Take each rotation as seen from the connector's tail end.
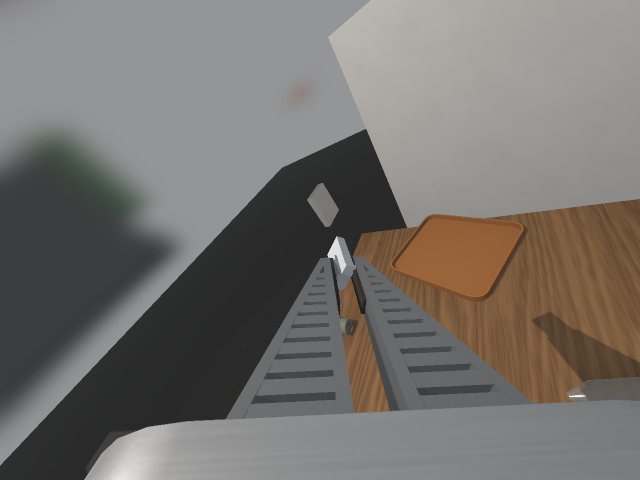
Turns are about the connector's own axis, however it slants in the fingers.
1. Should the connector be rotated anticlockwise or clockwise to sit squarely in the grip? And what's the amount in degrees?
23° anticlockwise
